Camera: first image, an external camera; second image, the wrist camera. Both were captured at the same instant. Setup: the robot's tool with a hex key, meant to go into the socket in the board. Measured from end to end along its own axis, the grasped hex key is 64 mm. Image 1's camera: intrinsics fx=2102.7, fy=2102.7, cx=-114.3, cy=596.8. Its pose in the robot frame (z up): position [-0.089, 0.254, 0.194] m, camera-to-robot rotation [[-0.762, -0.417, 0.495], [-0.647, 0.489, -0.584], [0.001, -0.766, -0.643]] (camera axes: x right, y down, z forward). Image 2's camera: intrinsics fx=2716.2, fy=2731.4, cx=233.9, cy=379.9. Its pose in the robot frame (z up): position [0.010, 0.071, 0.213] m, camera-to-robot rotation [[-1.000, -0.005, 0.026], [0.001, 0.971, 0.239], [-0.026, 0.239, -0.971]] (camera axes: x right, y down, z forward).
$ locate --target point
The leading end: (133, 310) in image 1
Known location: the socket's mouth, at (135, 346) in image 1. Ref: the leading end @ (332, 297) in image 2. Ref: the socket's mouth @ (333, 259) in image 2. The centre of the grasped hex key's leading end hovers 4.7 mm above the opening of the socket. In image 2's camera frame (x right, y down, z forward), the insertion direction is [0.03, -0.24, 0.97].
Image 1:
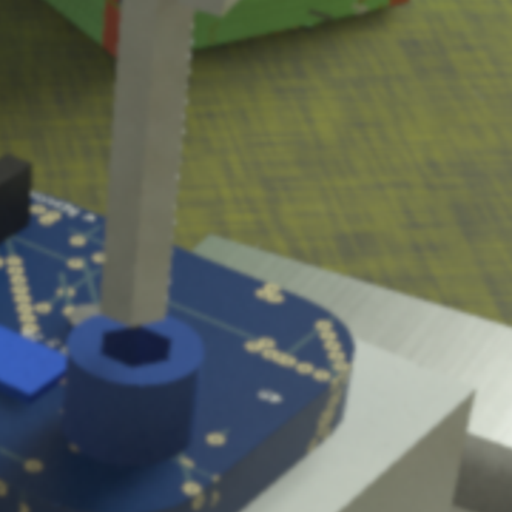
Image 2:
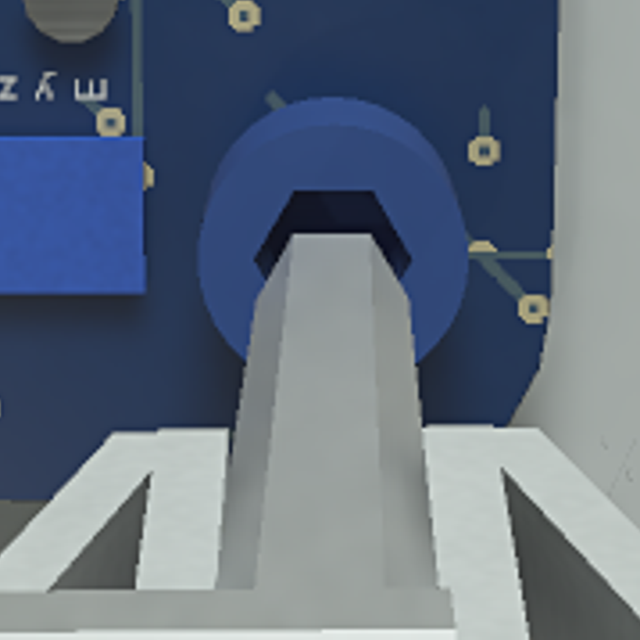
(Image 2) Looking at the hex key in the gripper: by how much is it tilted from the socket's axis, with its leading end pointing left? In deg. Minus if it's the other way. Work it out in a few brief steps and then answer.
Leading end at (332, 297)
50 mm back along its center line: (323, 606)
If it were straight, that would be at (345, 623)
The difference has a component of 22.1 px left
At about 31.0 px/mm, that's 22.1 / 31.0 = 0.7 mm
Its back end leans asin(0.7 / 50) = 1° that way, so its leading end points right
Final answer: -1
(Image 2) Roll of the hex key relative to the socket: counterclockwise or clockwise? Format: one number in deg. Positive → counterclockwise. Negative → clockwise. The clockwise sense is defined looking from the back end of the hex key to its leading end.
1
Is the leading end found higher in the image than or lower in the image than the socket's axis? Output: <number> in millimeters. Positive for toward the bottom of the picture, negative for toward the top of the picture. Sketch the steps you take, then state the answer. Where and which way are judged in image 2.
Leading end at (332, 297), socket at (333, 259)
Gap along the axis ≈ 4.7 mm
Pushed straight in, it lands at (331, 277)
Its miss has a component of 18.0 px toward the bottom of the picture
Scale that way ≈ 19.04 px/mm
Offset = 18.0 / 19.04 = 0.9 mm
Final answer: 0.9
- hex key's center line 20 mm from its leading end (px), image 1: (148, 129)
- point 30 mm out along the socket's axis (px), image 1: (160, 76)
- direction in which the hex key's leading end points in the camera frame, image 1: [0.00, 0.78, 0.63]
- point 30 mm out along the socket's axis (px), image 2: (339, 404)
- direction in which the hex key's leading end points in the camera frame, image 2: [0.04, -0.23, 0.97]
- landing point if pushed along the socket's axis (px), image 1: (129, 349)
